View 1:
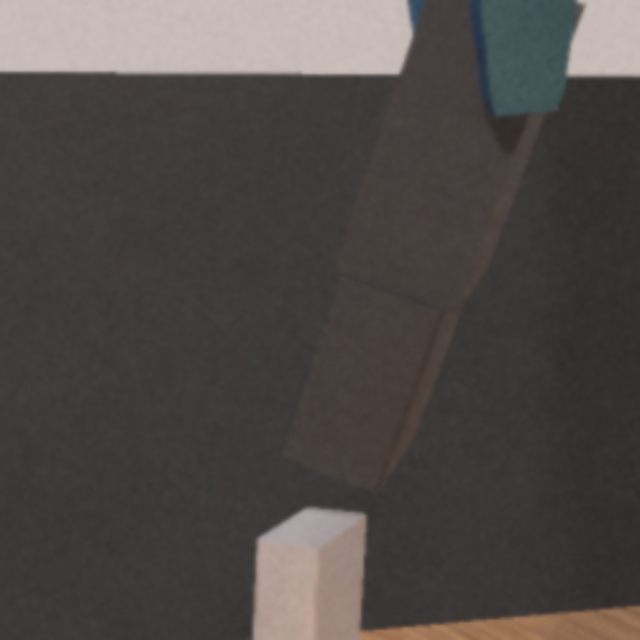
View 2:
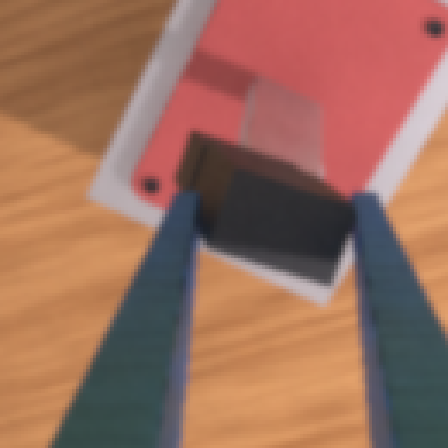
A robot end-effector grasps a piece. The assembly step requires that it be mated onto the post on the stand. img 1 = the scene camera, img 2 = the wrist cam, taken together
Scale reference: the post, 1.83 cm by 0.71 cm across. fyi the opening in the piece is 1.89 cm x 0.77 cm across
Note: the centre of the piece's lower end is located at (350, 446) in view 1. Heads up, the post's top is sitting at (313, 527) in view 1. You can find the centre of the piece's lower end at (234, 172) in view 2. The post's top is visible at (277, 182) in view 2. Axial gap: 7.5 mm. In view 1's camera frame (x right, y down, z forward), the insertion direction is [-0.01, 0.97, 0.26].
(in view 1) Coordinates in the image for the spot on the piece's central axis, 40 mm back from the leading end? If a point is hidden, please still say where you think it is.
(472, 102)

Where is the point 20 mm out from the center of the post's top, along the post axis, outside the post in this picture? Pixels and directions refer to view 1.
(322, 345)

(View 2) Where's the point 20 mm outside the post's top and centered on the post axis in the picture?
(273, 224)

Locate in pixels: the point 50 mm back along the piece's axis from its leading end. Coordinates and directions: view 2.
(283, 226)

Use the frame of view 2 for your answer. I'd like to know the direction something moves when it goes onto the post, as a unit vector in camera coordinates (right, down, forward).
[0.04, -0.42, 0.91]

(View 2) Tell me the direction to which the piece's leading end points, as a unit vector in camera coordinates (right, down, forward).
[-0.19, -0.20, 0.96]

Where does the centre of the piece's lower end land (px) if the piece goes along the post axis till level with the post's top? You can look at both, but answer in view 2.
(237, 158)

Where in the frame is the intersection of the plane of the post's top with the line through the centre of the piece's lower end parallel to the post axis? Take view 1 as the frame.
(346, 510)

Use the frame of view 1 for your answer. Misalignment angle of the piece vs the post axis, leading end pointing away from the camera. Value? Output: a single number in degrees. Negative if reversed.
+11

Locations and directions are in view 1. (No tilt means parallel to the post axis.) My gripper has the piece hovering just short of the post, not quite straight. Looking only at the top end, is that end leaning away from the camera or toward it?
Toward the camera.

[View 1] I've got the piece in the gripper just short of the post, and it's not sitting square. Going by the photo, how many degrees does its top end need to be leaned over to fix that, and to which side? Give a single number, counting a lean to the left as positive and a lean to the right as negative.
15°

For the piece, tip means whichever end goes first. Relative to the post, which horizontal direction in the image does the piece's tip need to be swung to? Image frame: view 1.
Right

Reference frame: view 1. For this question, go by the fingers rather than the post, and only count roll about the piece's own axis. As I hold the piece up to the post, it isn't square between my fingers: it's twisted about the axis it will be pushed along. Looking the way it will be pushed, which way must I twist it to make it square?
Counterclockwise

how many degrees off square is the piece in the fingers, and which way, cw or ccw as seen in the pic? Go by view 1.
20° cw

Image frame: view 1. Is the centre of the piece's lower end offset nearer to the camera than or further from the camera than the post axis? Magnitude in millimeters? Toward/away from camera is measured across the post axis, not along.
further, 9.1 mm

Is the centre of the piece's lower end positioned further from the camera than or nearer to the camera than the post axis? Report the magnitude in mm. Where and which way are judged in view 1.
further, 9.1 mm

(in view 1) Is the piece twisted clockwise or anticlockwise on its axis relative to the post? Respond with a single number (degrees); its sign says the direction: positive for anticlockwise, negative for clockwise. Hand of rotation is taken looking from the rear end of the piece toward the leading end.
+6

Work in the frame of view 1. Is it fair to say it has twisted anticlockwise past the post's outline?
Yes

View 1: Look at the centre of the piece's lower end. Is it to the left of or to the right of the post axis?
right

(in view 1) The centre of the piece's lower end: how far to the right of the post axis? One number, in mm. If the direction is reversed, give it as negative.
+3.6

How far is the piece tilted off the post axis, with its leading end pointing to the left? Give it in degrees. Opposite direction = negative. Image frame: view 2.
+11

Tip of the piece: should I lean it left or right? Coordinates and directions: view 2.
Right.

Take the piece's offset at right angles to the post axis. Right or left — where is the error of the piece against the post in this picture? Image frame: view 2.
Left

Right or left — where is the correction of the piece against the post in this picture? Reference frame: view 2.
Right

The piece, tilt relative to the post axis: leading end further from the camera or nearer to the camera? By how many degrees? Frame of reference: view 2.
further, 15°

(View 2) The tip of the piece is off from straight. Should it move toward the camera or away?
toward
